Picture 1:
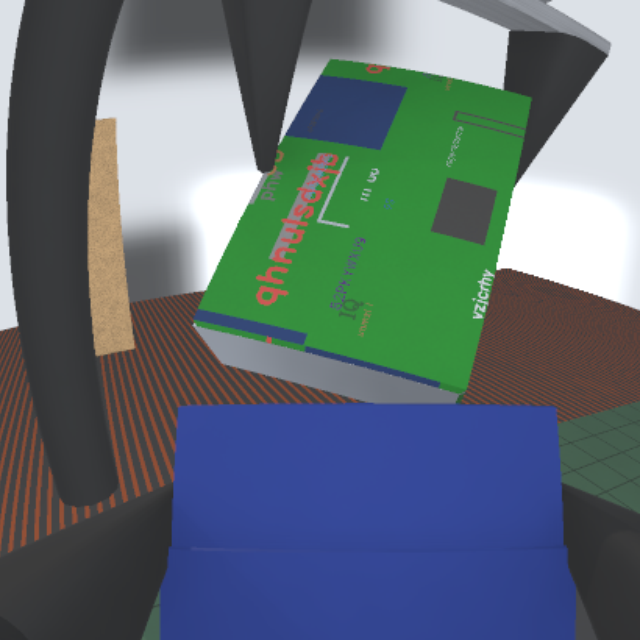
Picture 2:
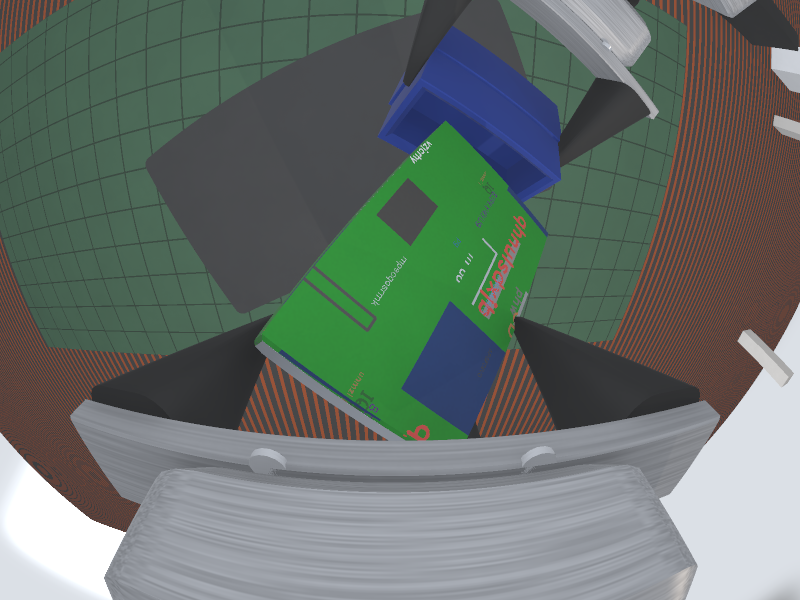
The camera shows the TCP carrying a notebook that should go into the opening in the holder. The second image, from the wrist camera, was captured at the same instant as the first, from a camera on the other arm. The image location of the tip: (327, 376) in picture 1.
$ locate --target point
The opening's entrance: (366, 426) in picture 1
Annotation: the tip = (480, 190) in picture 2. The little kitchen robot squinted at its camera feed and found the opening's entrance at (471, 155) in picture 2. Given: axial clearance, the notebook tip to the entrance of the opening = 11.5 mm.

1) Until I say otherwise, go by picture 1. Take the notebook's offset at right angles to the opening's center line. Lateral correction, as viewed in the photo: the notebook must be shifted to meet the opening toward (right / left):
Right
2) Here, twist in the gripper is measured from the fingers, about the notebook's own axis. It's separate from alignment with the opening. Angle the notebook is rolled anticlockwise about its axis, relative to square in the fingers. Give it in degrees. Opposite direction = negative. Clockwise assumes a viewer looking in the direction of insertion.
-32
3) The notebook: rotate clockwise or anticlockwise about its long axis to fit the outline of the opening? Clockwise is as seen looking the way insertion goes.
anticlockwise
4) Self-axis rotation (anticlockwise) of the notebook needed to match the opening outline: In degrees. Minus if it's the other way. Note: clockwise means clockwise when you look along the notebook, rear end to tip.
3
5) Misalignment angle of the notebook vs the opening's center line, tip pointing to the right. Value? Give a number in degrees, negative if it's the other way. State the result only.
-17
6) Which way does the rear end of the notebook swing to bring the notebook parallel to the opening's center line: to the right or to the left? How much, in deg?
left, 17°
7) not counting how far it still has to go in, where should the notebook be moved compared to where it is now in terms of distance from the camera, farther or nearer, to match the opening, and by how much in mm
nearer, 3 mm
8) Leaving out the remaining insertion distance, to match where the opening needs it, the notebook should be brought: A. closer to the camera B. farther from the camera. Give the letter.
A
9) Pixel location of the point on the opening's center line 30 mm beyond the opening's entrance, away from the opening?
(366, 292)
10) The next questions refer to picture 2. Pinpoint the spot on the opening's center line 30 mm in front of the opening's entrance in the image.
(460, 215)
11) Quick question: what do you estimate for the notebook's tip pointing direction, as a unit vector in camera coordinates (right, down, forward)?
[0.48, -0.76, 0.45]
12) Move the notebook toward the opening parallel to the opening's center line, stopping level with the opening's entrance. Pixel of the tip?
(483, 169)
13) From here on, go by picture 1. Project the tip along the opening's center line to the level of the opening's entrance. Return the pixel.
(326, 429)
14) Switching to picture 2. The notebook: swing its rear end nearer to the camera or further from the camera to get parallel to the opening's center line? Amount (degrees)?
further, 9°
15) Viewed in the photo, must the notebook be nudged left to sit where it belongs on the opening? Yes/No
Yes
